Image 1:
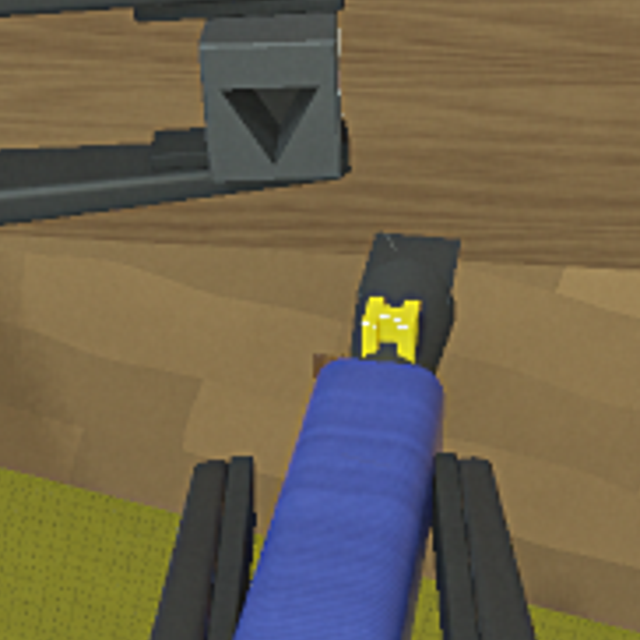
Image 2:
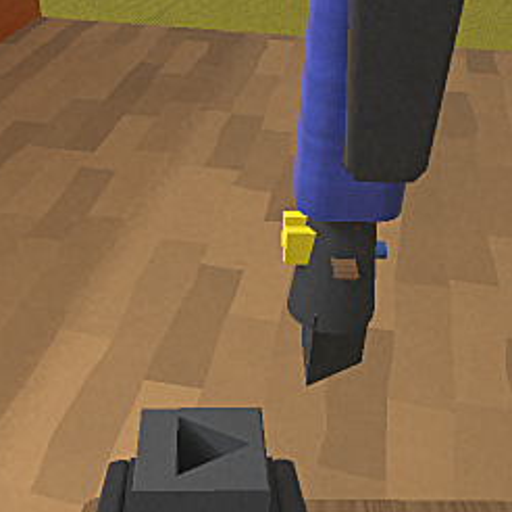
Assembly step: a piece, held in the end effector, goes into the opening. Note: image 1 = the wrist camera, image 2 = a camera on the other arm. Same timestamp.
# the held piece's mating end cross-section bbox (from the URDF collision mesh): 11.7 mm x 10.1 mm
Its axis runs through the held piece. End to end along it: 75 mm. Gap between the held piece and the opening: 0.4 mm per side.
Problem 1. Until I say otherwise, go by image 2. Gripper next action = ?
Tilt the piece's rear end 10° to the far side, pivoting on its tip. Turn it 2° counterclockwise, as seen from its rear end. Move the piece 19 mm left and 21 mm to the near side. Then push it straight in.
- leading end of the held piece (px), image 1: (418, 256)
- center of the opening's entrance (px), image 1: (271, 114)
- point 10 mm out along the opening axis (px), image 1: (267, 147)
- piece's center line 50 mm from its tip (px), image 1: (357, 511)
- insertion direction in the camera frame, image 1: [-0.04, -0.39, 0.92]
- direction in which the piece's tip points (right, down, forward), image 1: [0.14, -0.39, 0.91]
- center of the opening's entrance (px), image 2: (201, 444)
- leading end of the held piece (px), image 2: (322, 362)
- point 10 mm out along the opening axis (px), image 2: (201, 391)
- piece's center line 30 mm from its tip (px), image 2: (341, 223)
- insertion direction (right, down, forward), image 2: [-0.01, 0.90, 0.43]
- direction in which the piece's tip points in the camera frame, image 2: [-0.01, 0.81, 0.58]
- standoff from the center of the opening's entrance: 1 mm
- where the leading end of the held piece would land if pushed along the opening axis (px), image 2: (322, 367)
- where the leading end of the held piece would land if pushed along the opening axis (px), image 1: (417, 251)
